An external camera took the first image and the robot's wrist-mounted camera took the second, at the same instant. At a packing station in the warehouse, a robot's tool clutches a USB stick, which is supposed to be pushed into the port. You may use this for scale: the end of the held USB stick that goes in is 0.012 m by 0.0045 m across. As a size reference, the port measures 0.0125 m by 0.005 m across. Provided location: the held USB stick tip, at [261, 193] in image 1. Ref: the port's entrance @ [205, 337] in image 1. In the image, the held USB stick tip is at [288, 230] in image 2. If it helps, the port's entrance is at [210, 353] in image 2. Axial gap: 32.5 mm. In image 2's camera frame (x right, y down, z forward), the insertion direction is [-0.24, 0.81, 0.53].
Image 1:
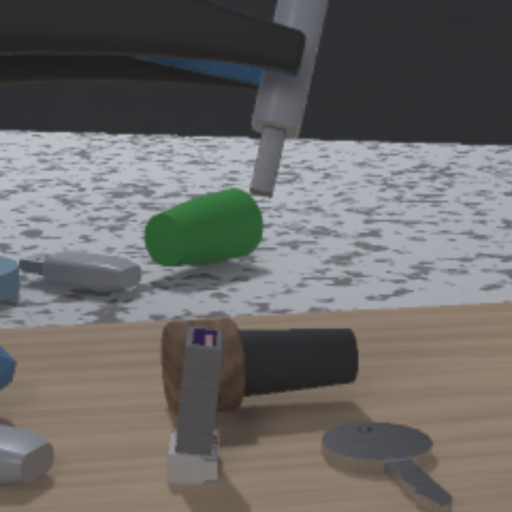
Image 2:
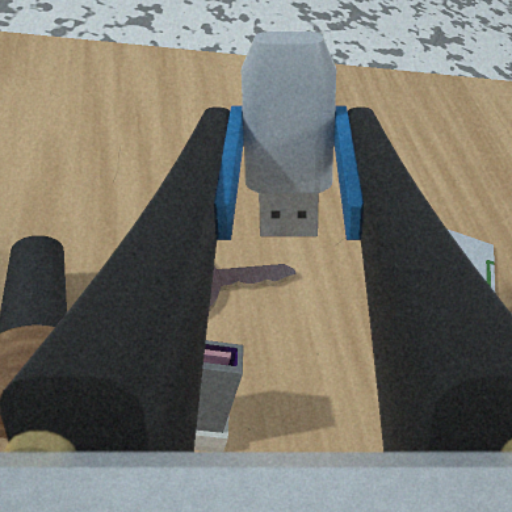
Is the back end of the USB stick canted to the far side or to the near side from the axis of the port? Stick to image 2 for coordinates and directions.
Far side
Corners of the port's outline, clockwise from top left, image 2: [183, 340], [237, 348], [237, 366], [181, 359]
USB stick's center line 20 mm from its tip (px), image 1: [284, 89]
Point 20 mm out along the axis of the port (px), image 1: [214, 242]
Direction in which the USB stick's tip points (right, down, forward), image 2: [0.00, 0.89, 0.47]
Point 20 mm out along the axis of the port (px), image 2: [227, 293]
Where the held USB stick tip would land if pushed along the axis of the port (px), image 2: [255, 331]
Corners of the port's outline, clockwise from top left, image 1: [194, 327], [217, 330], [216, 346], [192, 344]
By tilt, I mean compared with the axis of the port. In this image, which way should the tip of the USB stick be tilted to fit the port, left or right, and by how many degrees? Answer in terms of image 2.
Left, 14.8 degrees
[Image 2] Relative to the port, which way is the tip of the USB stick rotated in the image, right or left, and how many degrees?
Right, 14.8 degrees
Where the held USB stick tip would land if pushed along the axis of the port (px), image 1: [242, 355]
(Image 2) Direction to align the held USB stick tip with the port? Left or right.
Left
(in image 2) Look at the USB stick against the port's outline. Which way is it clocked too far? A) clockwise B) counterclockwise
A
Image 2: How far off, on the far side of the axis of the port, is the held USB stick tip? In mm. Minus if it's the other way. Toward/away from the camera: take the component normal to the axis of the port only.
+9.8
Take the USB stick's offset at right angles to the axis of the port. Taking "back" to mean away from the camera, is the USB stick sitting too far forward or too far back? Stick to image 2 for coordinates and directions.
too far back
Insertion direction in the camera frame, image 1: [-0.11, 0.92, 0.39]
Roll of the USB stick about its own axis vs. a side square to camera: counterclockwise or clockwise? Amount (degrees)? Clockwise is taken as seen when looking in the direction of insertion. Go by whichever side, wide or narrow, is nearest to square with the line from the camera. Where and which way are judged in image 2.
0.0 deg
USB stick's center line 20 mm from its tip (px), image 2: [288, 147]
